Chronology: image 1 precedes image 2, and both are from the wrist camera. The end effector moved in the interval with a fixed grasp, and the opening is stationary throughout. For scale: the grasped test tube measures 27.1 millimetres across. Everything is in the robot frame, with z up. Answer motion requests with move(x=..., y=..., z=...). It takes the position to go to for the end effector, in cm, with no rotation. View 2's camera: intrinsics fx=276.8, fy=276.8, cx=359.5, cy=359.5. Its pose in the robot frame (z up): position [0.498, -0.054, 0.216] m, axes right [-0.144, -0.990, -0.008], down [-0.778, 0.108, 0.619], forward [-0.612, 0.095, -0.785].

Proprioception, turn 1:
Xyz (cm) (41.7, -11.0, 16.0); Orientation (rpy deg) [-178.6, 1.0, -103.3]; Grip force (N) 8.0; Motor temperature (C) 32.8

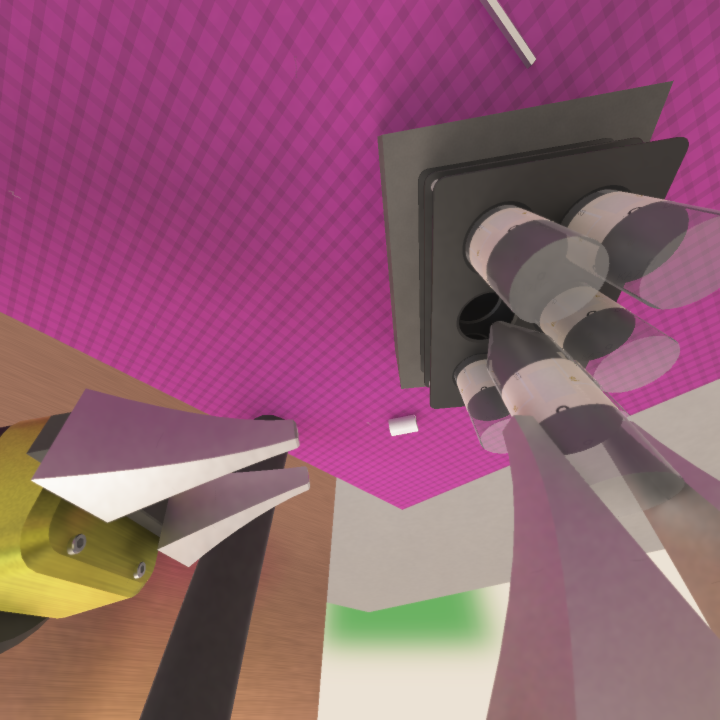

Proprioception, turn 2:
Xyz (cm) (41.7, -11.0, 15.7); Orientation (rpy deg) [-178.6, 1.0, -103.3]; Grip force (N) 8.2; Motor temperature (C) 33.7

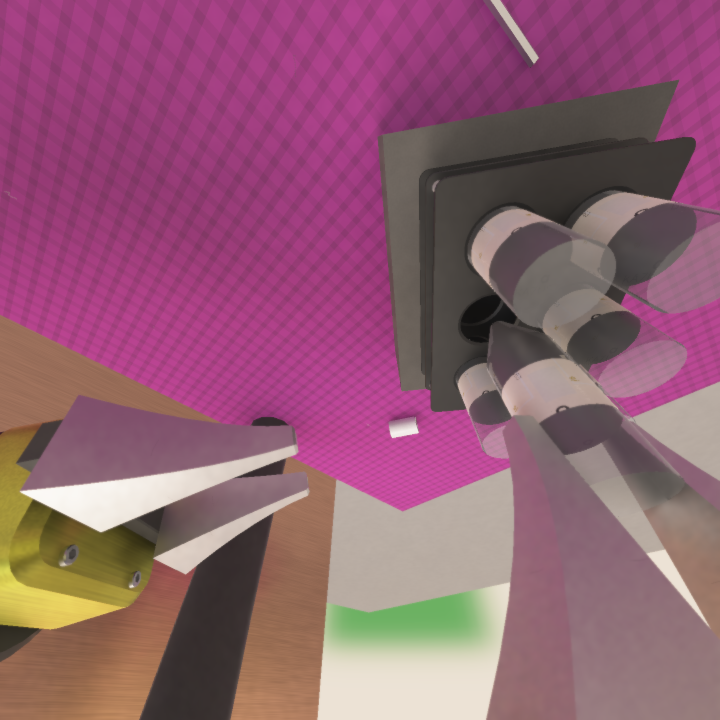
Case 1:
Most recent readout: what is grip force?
8.2 N

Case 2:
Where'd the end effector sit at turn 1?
(41.7, -11.0, 16.0)
